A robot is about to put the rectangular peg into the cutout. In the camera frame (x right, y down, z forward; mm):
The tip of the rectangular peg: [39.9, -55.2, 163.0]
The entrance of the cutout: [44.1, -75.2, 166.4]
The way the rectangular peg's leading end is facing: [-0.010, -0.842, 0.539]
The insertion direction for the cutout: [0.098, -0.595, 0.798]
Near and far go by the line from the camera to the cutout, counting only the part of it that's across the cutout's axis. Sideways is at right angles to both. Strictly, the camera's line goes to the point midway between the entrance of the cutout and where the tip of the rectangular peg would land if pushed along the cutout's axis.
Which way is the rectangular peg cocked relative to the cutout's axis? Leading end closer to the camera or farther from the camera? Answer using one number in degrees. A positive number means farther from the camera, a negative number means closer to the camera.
-21
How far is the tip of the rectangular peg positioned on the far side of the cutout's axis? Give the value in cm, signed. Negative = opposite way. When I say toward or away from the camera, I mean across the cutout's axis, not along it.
+1.11
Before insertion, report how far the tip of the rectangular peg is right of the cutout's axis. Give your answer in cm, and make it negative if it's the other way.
-0.91
